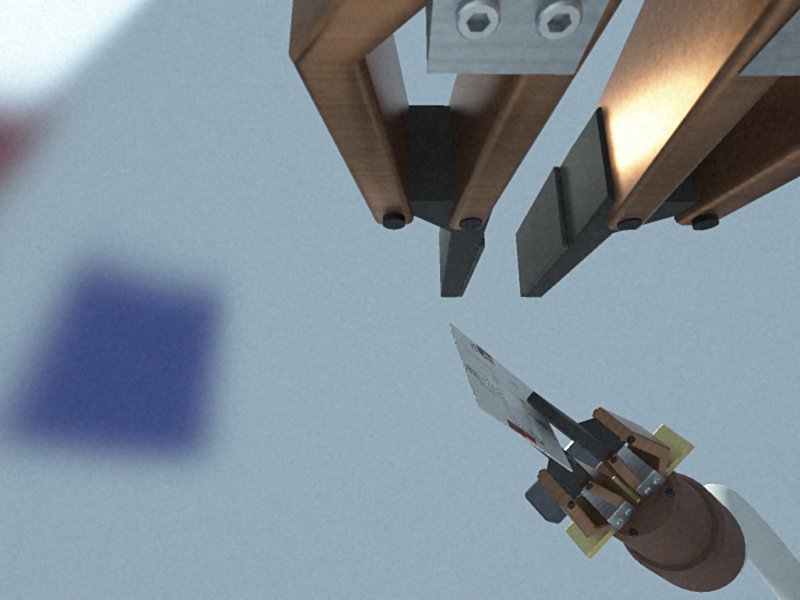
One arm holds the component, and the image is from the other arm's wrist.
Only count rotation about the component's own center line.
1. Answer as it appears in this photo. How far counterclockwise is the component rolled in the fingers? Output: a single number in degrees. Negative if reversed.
-19
